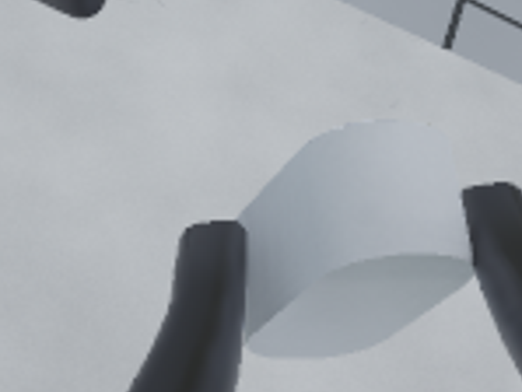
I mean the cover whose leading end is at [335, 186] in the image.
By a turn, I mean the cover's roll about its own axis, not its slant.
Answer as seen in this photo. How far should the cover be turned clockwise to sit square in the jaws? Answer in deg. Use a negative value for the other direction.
-29
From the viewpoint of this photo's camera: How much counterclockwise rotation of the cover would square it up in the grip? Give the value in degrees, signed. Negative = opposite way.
29
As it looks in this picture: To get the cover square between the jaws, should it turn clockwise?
No
